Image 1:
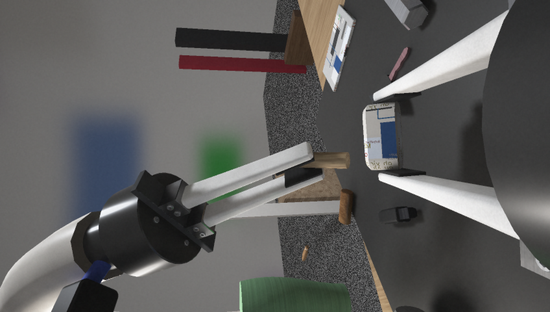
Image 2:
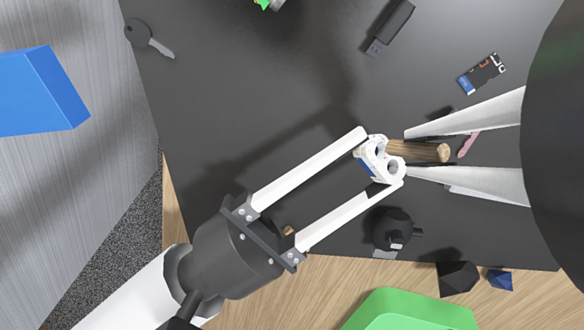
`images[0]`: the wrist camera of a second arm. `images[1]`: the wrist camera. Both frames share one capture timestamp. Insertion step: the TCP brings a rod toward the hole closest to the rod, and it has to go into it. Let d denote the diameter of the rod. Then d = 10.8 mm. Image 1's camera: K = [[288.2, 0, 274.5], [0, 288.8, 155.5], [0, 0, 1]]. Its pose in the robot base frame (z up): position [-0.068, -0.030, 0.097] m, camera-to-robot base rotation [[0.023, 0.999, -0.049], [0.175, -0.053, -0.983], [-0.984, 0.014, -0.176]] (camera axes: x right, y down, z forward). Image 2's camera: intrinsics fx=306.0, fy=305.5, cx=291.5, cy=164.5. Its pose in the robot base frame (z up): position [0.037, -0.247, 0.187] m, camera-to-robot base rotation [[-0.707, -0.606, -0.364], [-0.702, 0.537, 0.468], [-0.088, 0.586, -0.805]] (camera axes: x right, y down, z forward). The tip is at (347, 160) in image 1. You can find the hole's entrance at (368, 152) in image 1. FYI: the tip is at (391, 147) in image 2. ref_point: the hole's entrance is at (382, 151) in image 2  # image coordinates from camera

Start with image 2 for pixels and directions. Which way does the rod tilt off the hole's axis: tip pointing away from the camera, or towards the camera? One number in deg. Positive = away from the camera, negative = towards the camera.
-1
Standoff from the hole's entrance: 13.3 mm
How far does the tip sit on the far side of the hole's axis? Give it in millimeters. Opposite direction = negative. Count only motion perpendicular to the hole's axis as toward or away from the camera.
-3.7
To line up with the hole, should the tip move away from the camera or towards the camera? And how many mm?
Away, 3.7 mm
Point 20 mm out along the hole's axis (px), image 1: (337, 154)
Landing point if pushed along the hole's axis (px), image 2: (378, 147)
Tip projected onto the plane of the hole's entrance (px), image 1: (368, 159)
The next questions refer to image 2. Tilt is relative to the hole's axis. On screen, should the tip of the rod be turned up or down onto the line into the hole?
down
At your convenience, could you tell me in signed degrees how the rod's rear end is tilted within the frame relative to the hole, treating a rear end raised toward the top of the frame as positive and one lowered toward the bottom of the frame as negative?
-4°
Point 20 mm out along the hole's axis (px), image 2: (403, 152)
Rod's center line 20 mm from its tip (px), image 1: (318, 160)
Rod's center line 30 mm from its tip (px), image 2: (430, 151)
